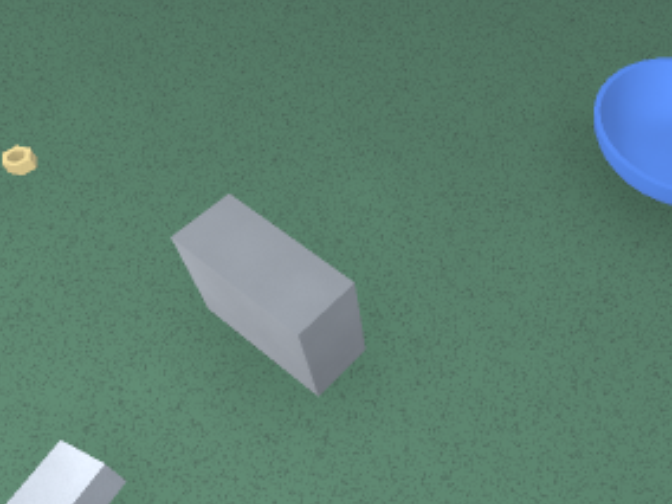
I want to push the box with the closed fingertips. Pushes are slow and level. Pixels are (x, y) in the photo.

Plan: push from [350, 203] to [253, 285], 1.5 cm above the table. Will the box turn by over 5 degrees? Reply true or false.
true
